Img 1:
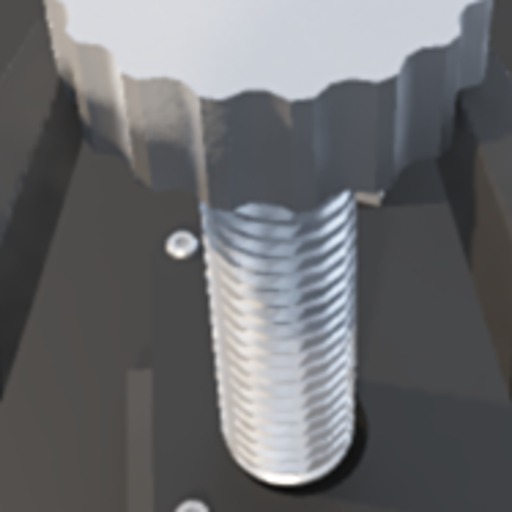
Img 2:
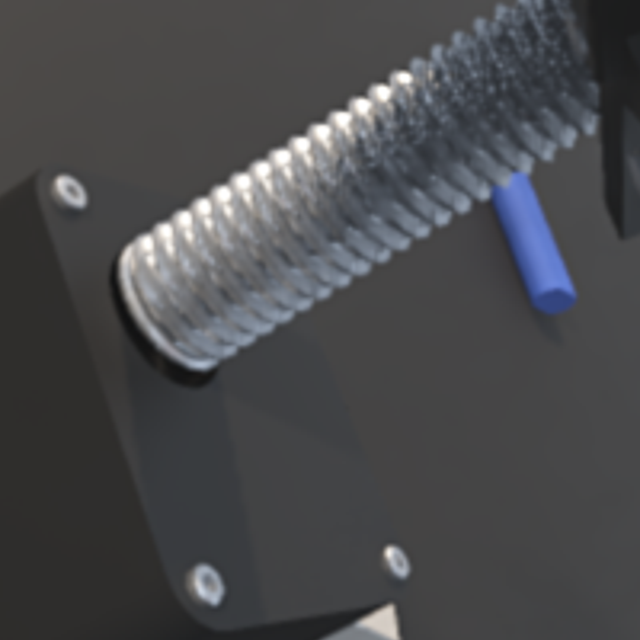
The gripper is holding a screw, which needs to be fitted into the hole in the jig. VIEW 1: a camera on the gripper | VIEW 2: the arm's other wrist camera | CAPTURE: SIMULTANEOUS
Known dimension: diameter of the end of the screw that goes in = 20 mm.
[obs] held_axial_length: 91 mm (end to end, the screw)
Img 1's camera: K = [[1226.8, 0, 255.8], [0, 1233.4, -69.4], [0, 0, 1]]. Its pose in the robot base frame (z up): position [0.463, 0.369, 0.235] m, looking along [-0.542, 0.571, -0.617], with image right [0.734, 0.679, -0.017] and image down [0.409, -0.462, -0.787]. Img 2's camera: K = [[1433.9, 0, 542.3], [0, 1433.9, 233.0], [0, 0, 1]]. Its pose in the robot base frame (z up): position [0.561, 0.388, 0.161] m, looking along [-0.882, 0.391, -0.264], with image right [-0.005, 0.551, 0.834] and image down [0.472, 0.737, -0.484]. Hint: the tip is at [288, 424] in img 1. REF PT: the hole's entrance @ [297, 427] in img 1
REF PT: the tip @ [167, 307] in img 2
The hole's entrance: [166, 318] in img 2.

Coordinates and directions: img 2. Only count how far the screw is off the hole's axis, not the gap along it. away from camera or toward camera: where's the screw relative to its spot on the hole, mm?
away from camera, 1 mm

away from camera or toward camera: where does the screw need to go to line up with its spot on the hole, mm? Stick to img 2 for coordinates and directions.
toward camera, 1 mm

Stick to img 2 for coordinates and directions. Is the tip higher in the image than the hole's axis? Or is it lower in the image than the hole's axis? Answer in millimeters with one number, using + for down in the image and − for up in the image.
-1

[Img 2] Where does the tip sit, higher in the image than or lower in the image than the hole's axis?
higher

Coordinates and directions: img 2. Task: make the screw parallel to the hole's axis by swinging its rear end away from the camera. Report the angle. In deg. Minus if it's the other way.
-2

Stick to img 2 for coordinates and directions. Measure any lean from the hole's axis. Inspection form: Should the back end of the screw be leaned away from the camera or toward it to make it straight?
The back end should be leaned 2° toward the camera.
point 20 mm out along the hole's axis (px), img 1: [298, 350]
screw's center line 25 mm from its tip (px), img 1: [284, 322]
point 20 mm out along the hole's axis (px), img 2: [283, 246]
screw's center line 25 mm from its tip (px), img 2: [315, 214]
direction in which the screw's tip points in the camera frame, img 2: [-0.83, 0.50, 0.24]
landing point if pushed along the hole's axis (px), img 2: [164, 309]
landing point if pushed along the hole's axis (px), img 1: [288, 426]

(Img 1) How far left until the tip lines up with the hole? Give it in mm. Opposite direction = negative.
-1
